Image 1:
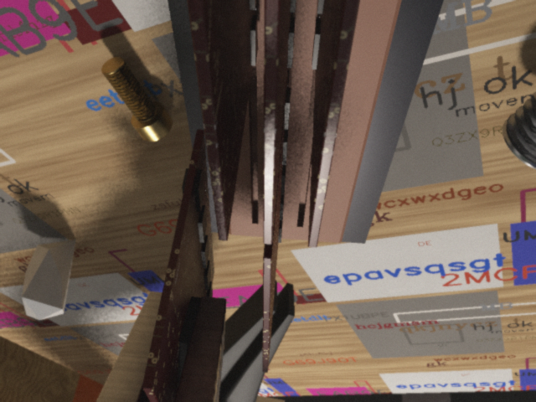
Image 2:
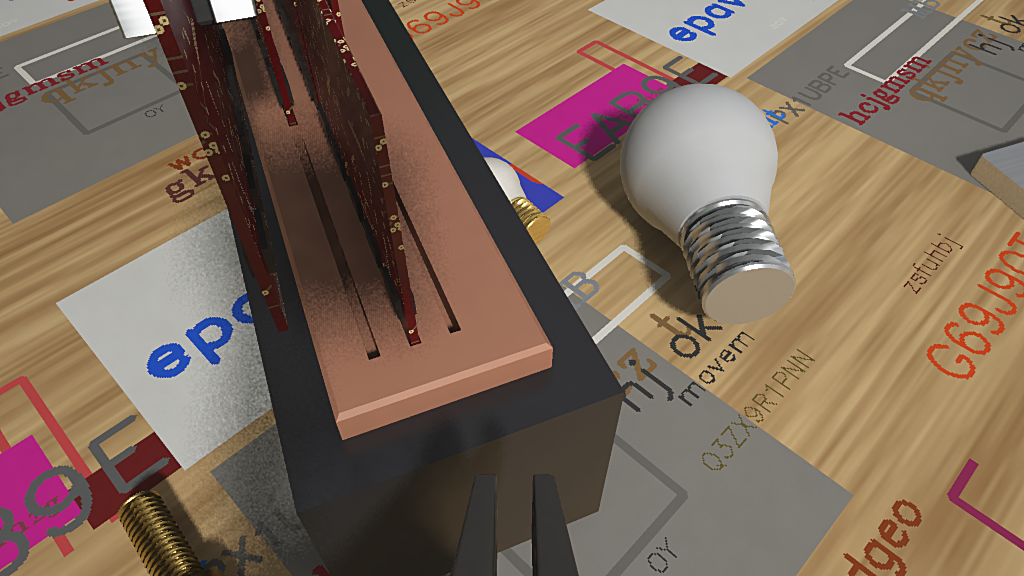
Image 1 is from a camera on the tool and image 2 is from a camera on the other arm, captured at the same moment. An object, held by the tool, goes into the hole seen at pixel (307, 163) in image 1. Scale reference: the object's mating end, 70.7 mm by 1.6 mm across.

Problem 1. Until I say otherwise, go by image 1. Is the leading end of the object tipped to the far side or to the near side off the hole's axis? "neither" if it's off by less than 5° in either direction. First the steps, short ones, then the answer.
Leading end at (207, 213)
30 mm back along its center line: (190, 313)
If it were straight, that would be at (190, 313)
The difference has a component of 0.0 px to the near side
At about 1.55 px/mm, that's 0.0 / 1.55 = 0.0 mm
Its back end leans asin(0.0 / 30) = 0° that way
So: neither
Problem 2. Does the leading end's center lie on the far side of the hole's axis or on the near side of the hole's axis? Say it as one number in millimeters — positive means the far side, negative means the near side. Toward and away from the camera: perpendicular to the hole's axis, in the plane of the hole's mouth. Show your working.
Image 1: leading end at (207, 213), hole at (307, 163)
Image 2: leading end at (255, 191), hole at (401, 212)
Let g be the gap along the axis, d the offset away from image 1's camera, and s the offset to the right in image 1
s ≈ -27.1 mm
In image 1 it looks 15.4 mm out along the axis: 0.78 g + 0.63 d + 0.07 s = 15.4
In image 2 it looks 7.7 mm out along the axis: 0.73 g - 0.68 d + 0.08 s = 7.7
Solving: g = 18.2 mm, d = 5.0 mm
So: 5.0
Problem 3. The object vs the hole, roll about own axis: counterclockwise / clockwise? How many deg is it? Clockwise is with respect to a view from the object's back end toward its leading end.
clockwise, 2°
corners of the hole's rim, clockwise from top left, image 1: (312, 72), (322, 72), (303, 226), (296, 225)
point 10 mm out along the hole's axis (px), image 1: (305, 190)
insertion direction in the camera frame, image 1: [0.08, -0.82, 0.57]
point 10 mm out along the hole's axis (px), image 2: (396, 177)
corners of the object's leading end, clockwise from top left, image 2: (232, 93), (240, 91), (287, 323), (277, 326)
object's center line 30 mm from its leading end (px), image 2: (204, 48)
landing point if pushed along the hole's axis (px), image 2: (279, 256)
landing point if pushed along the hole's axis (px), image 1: (216, 163)
